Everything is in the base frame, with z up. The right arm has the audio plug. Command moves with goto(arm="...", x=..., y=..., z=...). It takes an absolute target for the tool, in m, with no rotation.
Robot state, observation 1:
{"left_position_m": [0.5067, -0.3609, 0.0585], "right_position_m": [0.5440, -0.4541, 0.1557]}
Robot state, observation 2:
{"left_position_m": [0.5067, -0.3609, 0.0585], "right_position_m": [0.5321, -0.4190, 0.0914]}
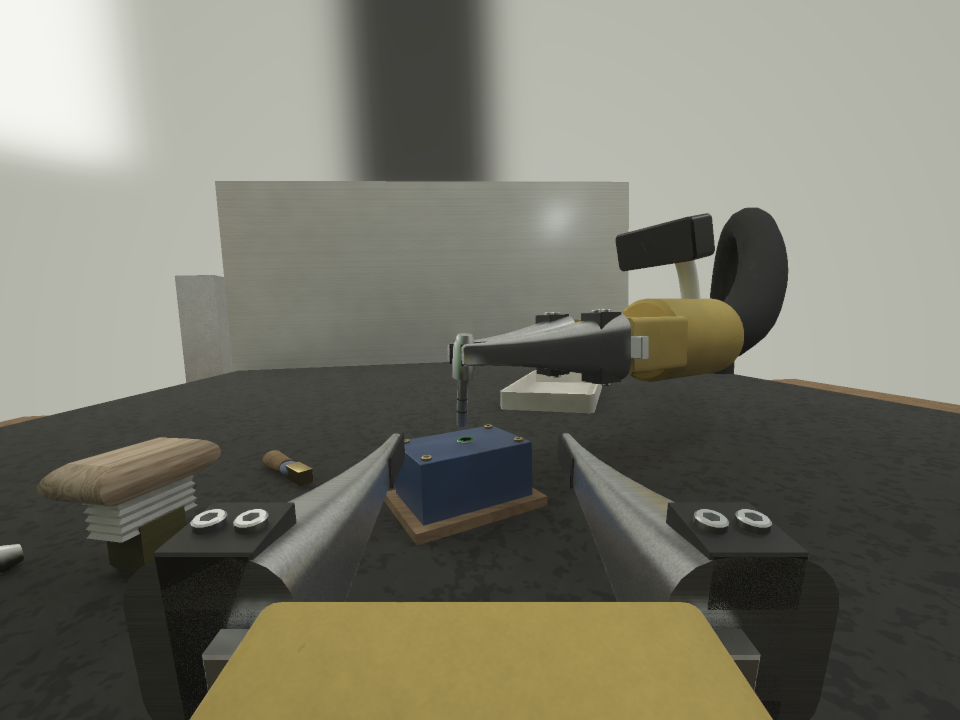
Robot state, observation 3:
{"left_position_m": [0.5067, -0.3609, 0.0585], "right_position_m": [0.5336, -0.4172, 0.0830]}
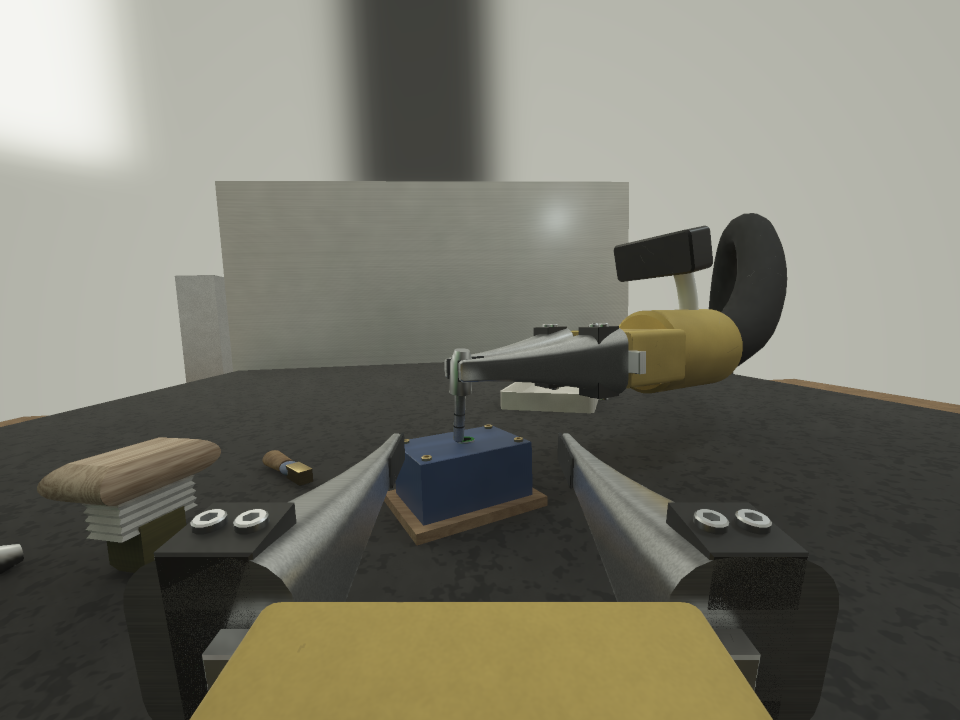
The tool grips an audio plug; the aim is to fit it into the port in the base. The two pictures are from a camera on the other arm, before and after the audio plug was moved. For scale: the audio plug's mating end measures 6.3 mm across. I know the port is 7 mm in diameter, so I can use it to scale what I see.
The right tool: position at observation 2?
[0.5321, -0.4190, 0.0914]
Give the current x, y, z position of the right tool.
[0.5336, -0.4172, 0.0830]
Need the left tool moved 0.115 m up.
goto(arm="left", x=0.5067, y=-0.3609, z=0.1735)
